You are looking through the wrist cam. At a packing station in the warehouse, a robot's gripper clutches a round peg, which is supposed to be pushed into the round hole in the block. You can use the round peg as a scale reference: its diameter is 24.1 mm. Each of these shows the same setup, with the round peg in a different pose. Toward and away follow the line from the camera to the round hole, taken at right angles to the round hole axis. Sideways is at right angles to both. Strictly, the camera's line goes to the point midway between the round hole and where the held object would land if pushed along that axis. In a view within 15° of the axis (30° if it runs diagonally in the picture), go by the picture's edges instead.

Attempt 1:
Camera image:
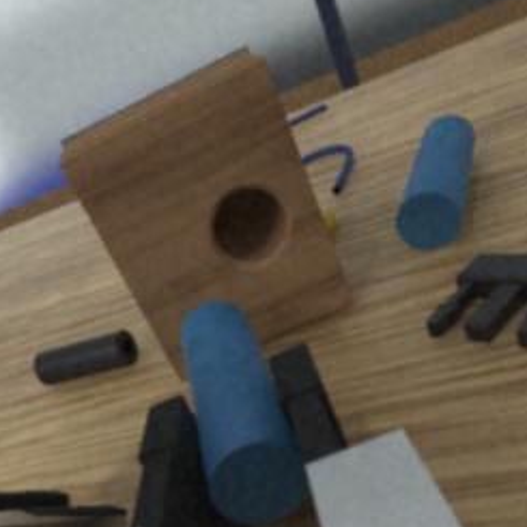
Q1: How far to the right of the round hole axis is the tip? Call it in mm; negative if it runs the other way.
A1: -25.4

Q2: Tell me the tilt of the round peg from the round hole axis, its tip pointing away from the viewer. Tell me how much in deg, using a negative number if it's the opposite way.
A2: 0

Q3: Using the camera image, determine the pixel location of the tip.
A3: (215, 333)

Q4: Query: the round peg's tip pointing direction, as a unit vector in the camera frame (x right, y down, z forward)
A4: [-0.12, -0.49, 0.86]

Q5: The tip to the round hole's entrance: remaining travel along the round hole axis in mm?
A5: 18.2 mm

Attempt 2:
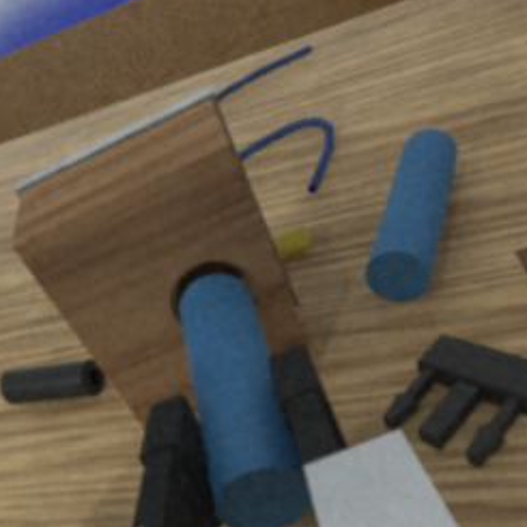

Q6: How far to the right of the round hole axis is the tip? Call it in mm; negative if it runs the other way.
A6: 0.0

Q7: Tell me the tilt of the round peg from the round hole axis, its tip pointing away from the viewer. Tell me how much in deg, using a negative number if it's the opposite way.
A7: 0

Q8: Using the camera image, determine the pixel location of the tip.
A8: (215, 305)

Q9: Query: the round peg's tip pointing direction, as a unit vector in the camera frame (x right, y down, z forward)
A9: [-0.14, -0.65, 0.75]

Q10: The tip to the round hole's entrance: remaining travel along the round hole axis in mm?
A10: 3.8 mm

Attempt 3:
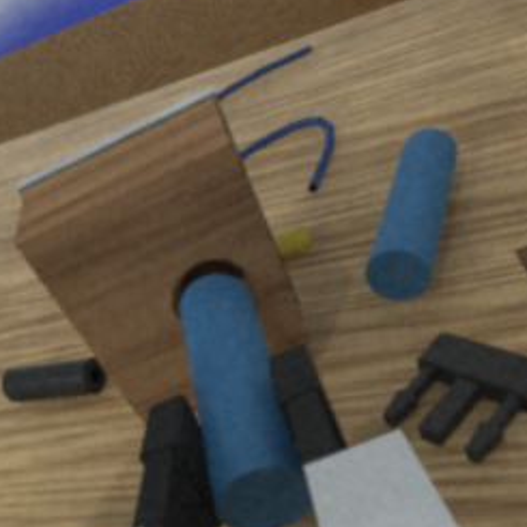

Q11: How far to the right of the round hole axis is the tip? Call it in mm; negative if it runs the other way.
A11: -0.6

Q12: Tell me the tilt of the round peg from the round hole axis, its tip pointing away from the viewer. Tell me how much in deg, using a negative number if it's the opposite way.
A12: 0

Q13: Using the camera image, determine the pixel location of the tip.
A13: (215, 305)

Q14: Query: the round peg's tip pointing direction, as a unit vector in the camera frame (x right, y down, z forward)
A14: [-0.14, -0.65, 0.75]

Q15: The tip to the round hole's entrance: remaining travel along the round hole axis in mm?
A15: 5.4 mm

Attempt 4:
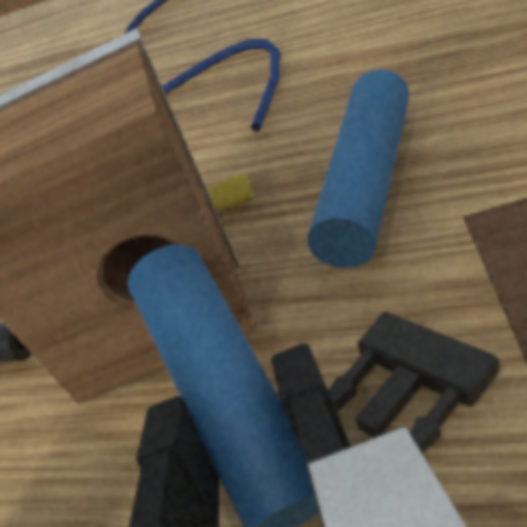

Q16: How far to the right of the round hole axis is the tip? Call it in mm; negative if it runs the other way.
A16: +6.0

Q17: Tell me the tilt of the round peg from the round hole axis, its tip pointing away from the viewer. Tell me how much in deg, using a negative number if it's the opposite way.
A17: -12

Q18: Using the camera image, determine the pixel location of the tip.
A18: (164, 273)

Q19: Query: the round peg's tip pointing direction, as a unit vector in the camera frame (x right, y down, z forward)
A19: [-0.41, -0.80, 0.44]

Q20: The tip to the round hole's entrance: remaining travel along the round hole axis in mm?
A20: 3.7 mm

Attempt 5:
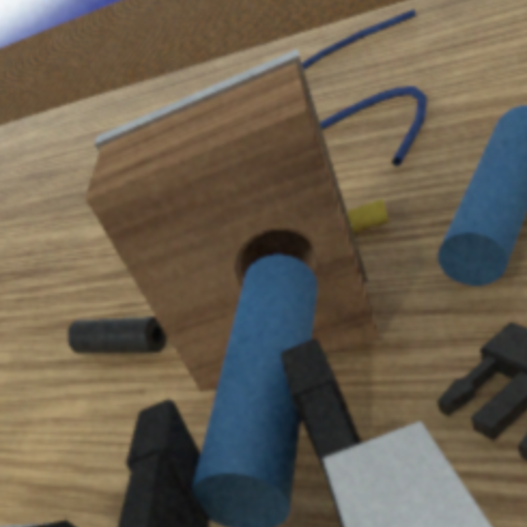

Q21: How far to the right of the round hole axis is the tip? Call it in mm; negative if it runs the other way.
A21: -0.2

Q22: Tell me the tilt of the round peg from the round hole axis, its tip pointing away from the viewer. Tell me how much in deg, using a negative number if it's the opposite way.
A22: -2

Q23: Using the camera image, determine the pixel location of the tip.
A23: (280, 286)

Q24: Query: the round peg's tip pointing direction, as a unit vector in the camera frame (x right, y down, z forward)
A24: [0.18, -0.72, 0.67]

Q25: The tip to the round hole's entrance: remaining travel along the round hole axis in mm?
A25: 10.9 mm

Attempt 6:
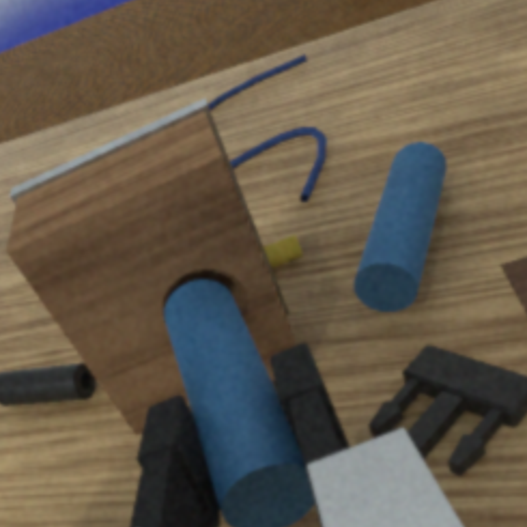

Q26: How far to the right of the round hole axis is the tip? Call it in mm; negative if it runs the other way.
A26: -2.2

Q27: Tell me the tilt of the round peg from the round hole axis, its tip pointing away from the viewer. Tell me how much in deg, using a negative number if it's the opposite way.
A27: +1

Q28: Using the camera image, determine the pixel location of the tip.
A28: (199, 311)

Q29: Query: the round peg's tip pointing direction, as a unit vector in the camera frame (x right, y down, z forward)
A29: [-0.21, -0.62, 0.75]

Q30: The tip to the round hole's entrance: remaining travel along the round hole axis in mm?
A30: 6.1 mm

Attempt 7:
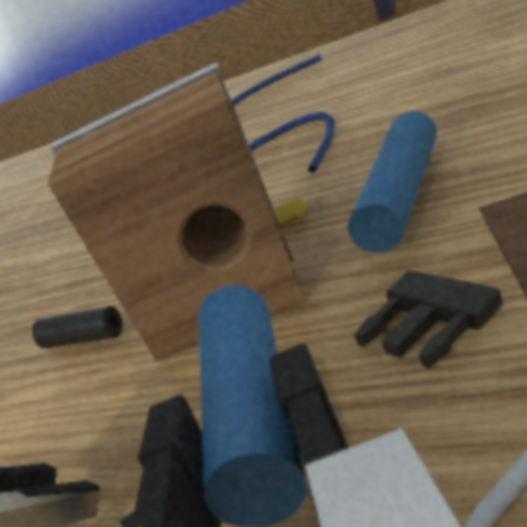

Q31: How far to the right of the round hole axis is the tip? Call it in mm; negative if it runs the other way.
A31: +0.6

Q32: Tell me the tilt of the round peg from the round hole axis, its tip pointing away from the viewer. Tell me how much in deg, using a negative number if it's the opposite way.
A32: +4

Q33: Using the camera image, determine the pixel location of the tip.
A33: (233, 317)

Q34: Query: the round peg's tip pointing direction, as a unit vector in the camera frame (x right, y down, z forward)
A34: [-0.04, -0.58, 0.82]

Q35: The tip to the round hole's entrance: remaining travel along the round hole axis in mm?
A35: 54.8 mm

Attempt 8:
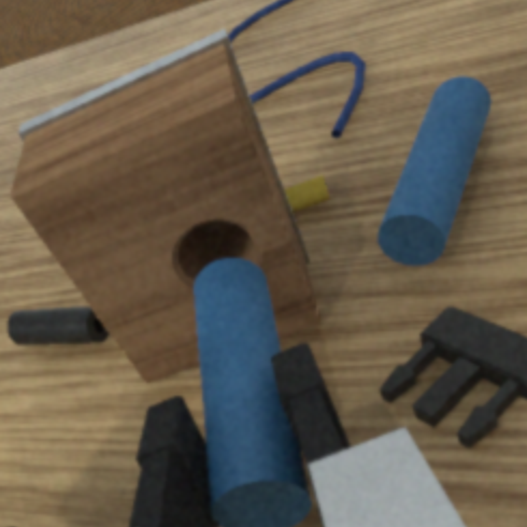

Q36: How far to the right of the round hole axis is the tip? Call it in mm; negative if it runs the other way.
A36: +3.0

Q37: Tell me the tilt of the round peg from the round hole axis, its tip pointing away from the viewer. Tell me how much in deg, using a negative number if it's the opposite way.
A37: 0

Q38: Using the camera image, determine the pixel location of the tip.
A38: (230, 288)

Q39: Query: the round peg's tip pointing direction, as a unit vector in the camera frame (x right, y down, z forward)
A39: [-0.07, -0.73, 0.68]

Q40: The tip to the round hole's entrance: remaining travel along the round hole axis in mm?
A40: 9.4 mm
